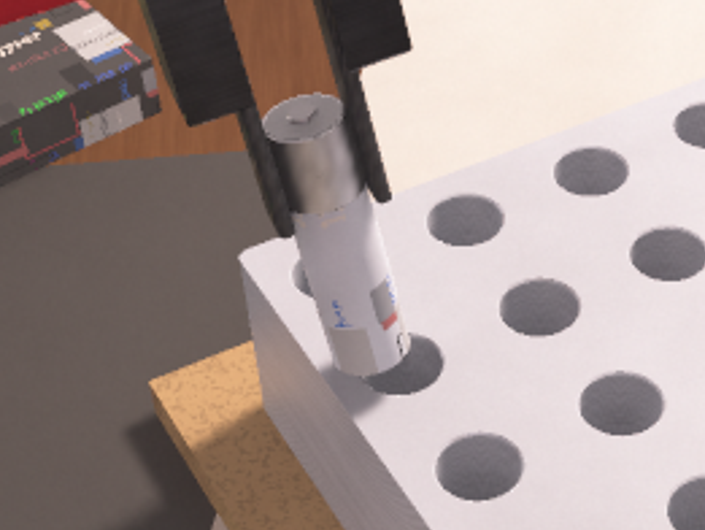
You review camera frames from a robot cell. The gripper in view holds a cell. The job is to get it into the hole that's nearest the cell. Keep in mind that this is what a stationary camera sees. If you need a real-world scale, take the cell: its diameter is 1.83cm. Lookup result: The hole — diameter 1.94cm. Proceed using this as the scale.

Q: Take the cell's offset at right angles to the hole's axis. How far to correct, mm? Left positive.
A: -6.5 mm
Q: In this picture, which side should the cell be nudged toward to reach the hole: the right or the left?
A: It should be nudged toward the right.
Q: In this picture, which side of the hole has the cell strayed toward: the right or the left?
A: It has strayed toward the left.
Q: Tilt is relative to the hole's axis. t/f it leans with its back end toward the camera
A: false
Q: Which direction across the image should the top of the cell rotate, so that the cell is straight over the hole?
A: Right
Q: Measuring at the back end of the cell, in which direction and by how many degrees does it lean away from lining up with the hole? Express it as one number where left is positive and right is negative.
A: +8.2°
